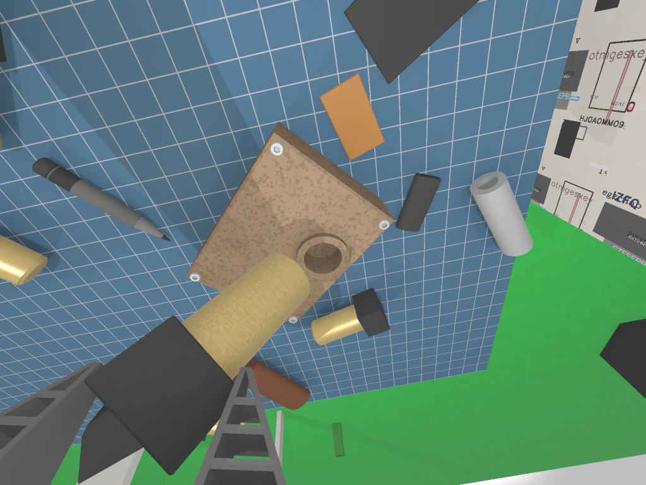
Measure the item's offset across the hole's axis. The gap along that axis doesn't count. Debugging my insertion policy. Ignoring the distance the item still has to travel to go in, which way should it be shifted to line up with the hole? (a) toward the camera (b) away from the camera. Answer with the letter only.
b
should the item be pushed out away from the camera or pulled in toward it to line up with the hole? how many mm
pushed out away from the camera, 29.7 mm
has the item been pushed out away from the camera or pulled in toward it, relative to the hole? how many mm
pulled in toward the camera, 29.7 mm
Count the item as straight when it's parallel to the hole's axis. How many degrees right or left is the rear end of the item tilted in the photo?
36.0° left.
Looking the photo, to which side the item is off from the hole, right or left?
Left
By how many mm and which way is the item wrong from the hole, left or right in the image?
18.1 mm left
